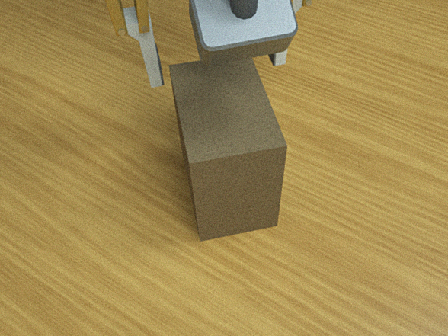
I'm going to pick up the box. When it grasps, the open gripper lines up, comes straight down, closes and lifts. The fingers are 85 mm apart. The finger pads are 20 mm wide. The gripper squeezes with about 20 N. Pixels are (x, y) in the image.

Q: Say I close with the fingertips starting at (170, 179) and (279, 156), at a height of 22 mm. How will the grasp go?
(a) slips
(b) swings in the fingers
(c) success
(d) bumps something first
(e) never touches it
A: c
